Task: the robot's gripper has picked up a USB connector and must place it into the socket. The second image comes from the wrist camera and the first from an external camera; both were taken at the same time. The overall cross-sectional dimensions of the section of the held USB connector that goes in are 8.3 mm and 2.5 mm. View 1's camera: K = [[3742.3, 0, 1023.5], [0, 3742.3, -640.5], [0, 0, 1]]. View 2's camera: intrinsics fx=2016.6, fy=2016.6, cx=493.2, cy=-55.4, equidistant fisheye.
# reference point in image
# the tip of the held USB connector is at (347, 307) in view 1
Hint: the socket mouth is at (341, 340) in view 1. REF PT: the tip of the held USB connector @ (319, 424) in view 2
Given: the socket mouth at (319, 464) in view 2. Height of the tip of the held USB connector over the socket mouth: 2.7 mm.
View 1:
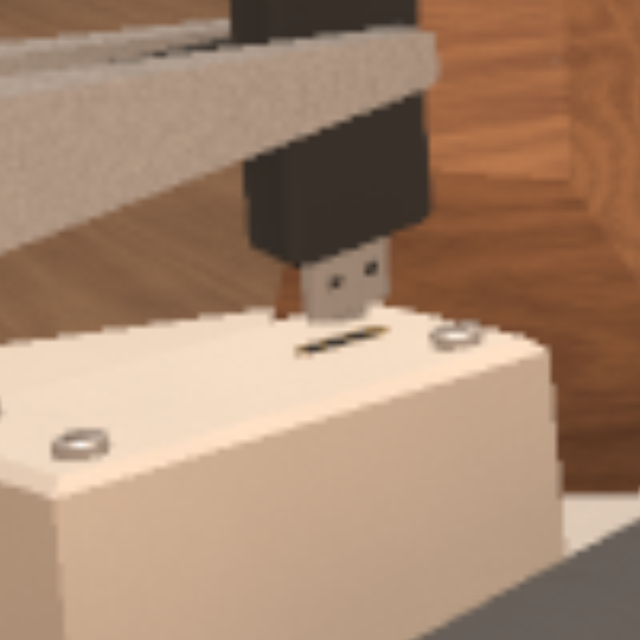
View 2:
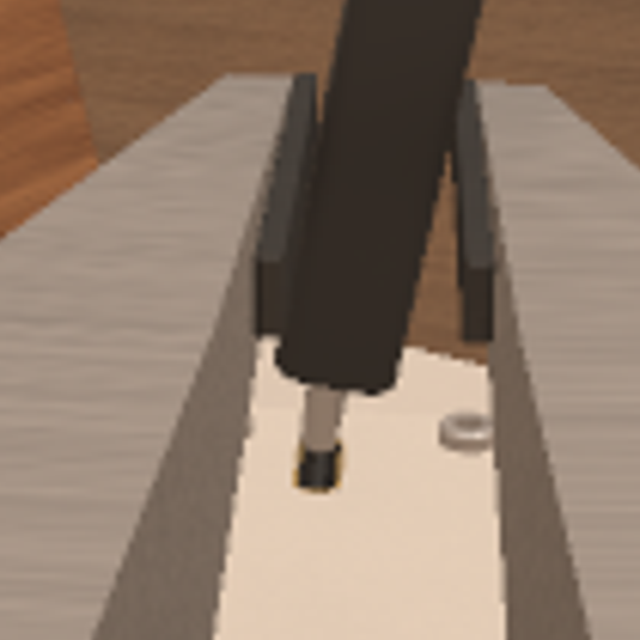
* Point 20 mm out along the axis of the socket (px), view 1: (322, 110)
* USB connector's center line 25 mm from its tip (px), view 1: (326, 34)
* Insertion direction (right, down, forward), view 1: [0.08, 1.00, 0.00]
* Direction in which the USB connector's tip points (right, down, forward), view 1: [0.04, 0.98, 0.19]
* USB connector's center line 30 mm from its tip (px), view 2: (404, 28)
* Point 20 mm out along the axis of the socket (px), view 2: (323, 194)
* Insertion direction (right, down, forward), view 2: [-0.04, 0.98, 0.19]
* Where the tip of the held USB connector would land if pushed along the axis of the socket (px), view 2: (318, 458)
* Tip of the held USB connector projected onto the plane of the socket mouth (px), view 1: (350, 338)
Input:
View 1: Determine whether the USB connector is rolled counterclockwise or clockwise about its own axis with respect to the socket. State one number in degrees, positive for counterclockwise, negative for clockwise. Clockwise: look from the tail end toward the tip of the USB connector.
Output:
1
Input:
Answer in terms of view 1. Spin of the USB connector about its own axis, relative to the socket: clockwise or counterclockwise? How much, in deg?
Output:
Counterclockwise, 1°
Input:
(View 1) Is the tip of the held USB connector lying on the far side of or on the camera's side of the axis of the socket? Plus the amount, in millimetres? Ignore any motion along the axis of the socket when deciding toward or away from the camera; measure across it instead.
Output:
Far side, 0.5 mm
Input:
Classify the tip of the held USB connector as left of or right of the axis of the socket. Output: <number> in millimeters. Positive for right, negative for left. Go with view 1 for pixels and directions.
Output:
0.7
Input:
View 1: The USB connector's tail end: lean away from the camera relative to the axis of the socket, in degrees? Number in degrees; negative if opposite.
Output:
-11
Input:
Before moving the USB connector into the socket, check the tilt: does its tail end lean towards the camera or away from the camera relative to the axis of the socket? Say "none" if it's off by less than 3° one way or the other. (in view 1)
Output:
Towards
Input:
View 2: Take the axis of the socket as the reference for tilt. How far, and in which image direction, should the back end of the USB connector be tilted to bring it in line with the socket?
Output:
10° to the left
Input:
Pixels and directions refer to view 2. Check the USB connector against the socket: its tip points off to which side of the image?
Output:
Left
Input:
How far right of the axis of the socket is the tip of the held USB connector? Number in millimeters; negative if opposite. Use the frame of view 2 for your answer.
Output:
0.0
